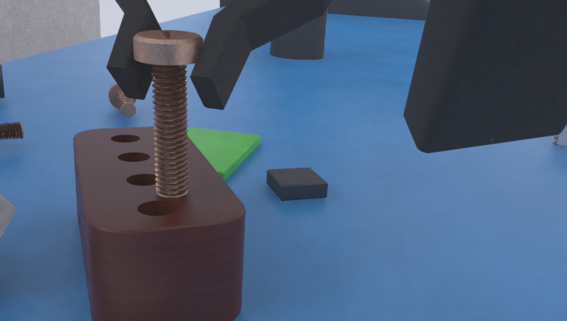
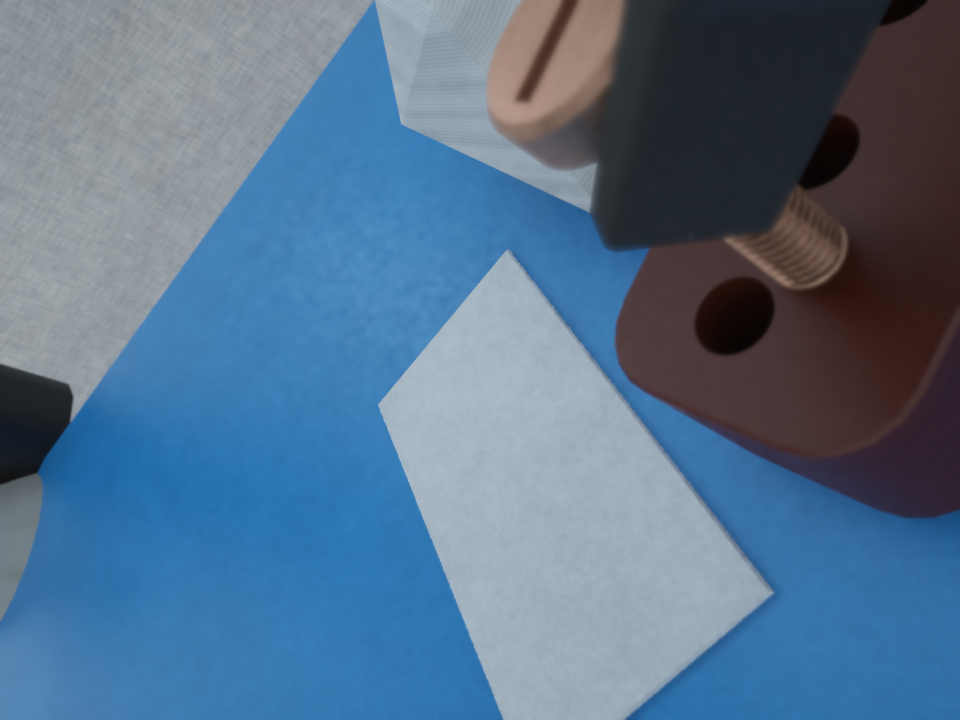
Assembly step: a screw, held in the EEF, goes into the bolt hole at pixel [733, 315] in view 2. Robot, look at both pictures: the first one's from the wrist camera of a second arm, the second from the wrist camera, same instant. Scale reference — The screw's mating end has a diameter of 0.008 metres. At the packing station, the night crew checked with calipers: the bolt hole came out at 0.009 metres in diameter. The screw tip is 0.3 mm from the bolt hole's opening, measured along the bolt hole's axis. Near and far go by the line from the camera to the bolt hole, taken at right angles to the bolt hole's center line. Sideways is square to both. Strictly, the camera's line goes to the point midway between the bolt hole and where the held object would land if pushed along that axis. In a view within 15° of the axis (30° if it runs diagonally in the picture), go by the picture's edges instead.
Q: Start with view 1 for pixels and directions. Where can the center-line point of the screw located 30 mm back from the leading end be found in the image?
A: [169, 70]
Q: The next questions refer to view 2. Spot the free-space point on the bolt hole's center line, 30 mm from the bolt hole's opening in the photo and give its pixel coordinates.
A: [552, 172]
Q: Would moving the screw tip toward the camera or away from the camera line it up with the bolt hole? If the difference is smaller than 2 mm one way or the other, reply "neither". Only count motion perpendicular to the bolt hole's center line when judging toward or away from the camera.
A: neither
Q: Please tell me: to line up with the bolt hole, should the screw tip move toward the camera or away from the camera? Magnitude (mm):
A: away, 1 mm
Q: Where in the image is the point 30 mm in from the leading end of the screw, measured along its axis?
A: [625, 94]
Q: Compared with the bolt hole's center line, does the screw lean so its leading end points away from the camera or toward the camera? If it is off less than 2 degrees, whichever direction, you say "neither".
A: neither
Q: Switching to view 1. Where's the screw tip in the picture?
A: [172, 192]
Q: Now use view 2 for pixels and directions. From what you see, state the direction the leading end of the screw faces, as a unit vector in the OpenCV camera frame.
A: [0.73, 0.31, 0.61]
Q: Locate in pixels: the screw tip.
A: [808, 254]
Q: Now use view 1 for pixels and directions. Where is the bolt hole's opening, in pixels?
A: [157, 207]
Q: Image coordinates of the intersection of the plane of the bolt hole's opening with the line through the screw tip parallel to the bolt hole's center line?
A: [172, 193]
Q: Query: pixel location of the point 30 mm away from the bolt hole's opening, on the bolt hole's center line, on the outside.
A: [155, 77]
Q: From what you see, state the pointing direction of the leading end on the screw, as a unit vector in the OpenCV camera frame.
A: [-0.05, 0.93, 0.36]
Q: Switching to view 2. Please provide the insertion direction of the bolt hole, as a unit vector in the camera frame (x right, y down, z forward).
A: [0.69, 0.34, 0.63]
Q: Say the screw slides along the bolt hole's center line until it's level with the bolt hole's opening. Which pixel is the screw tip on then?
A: [810, 255]
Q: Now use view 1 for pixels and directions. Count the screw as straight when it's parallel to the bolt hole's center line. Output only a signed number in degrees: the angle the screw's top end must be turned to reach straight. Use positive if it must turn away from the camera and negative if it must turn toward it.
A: 2.6
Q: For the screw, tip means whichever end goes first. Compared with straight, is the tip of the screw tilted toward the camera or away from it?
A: The tip is tilted 2.6° away from the camera.
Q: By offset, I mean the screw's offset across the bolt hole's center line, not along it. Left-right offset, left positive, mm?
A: -3 mm
